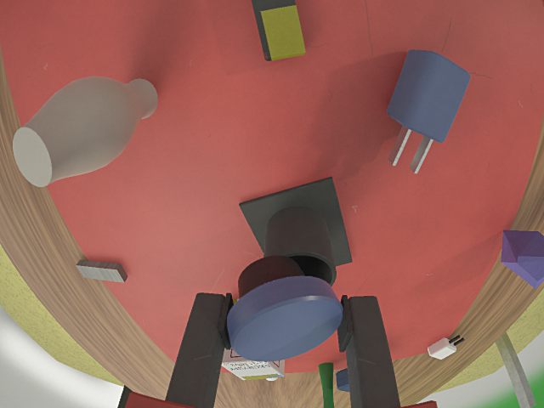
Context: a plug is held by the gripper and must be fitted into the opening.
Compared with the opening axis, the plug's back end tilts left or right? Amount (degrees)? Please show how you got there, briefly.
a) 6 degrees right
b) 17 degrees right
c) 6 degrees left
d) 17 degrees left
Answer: Leading end at (269, 279)
30 mm back along its center line: (290, 335)
If it were straight, that would be at (265, 339)
The difference has a component of 24.3 px right
At about 2.72 px/mm, that's 24.3 / 2.72 = 8.9 mm
Its back end leans asin(8.9 / 30) = 17° that way, so its leading end points left
Answer: b
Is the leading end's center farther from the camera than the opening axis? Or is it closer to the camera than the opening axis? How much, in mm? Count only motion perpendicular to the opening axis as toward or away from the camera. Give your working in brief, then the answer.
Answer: Leading end at (269, 279), opening at (299, 278)
Gap along the axis ≈ 6.0 mm
Pushed straight in, it lands at (270, 269)
Its miss has a component of 9.5 px closer to the camera
Scale that way ≈ 1.41 px/mm
Offset = 9.5 / 1.41 = 6.7 mm
Answer: 6.7 mm closer
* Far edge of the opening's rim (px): (298, 298)
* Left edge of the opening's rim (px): (266, 278)
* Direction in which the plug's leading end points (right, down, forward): [-0.26, -0.50, 0.82]
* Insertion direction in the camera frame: [0.04, -0.54, 0.84]
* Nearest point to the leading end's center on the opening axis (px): (299, 288)
